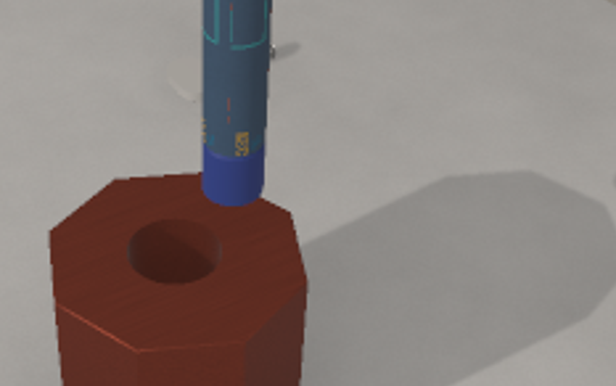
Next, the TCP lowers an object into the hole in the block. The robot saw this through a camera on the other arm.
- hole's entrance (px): (174, 250)
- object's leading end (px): (232, 189)
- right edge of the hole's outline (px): (222, 251)
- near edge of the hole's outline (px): (173, 284)
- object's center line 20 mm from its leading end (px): (234, 106)
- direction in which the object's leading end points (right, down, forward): [-0.02, 0.69, 0.73]
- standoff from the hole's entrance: 1.1 cm
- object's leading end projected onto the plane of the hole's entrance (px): (231, 231)

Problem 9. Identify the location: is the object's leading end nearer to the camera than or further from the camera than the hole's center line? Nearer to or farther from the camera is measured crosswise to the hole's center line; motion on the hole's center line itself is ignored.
further

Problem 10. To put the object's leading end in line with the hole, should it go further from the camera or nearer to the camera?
nearer
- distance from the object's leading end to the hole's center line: 1.3 cm
